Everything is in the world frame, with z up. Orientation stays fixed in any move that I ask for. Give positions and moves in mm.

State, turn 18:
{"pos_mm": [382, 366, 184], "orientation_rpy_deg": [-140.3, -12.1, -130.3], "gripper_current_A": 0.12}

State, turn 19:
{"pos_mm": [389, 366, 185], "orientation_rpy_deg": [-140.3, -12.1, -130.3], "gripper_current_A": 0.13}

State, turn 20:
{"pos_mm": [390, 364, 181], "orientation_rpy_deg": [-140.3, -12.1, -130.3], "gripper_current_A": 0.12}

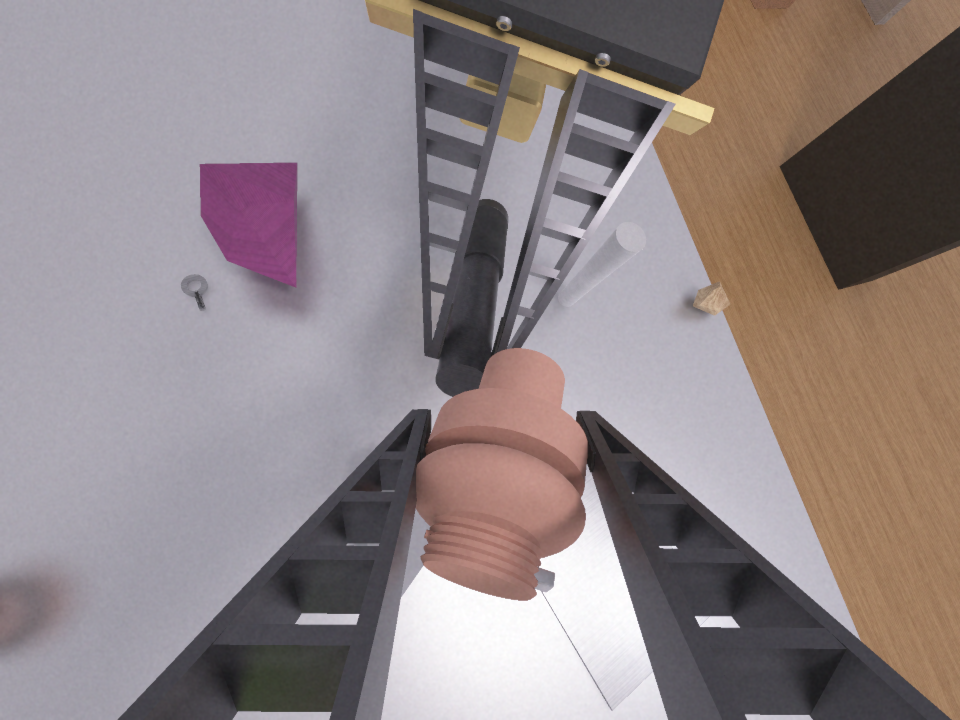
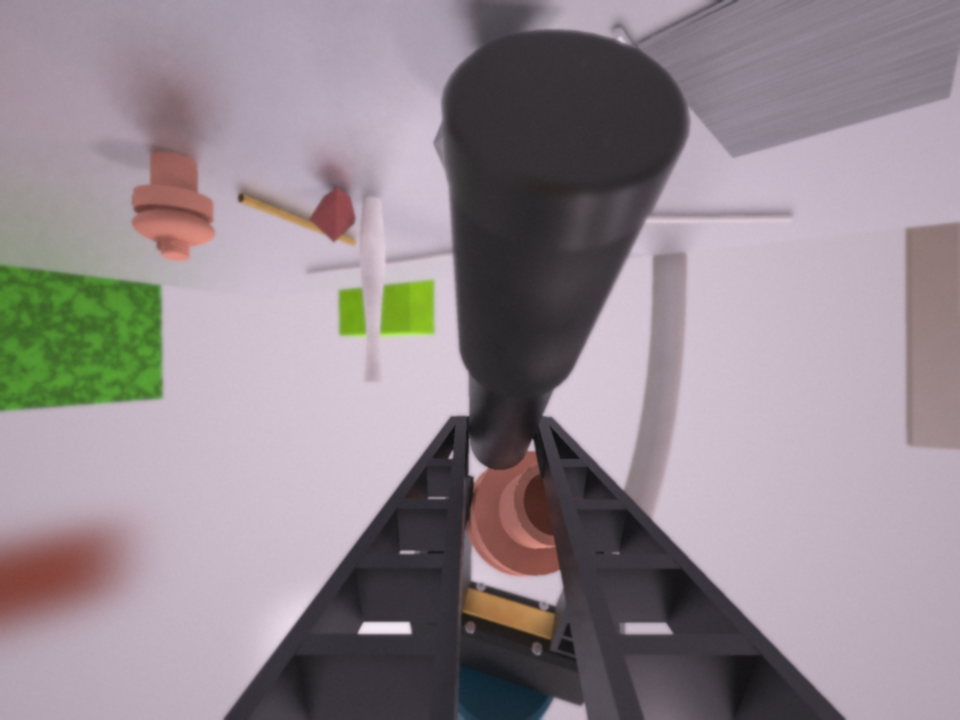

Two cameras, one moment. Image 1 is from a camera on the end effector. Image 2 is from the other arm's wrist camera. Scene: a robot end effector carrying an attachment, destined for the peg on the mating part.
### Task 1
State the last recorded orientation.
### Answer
[-140.3, -12.1, -130.3]
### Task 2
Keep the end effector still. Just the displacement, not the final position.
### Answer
[0, 0, 0]
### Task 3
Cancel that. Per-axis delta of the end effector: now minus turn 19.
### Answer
[1, -2, -4]
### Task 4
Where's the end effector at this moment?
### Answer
[390, 364, 181]
